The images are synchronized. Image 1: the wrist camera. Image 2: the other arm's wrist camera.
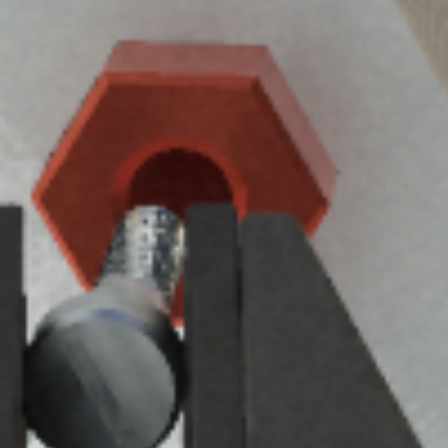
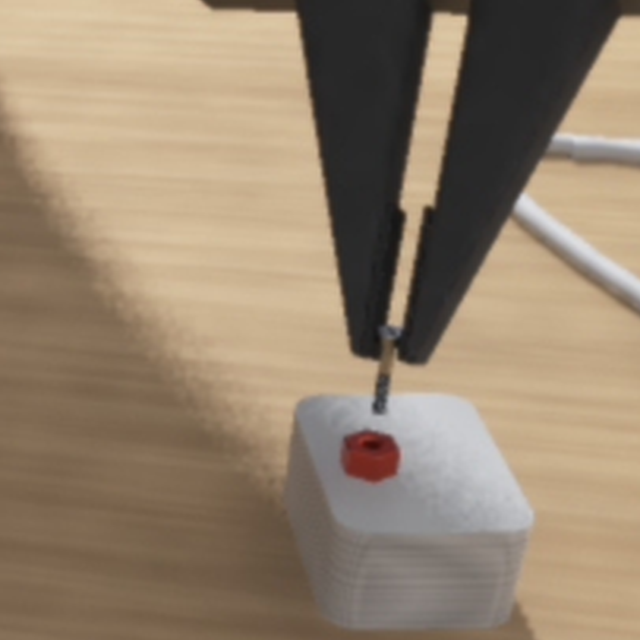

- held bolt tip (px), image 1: x=151, y=241
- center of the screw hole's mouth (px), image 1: x=178, y=203
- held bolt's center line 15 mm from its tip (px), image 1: x=110, y=357
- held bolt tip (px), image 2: x=378, y=412
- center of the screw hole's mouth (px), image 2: x=372, y=442
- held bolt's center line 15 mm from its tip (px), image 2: x=388, y=347
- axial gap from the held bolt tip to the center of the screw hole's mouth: 8 mm
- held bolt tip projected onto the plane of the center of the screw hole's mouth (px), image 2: x=373, y=444
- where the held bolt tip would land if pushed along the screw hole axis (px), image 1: x=169, y=190

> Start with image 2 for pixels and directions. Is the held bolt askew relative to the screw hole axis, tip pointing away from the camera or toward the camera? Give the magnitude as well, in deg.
0 degrees
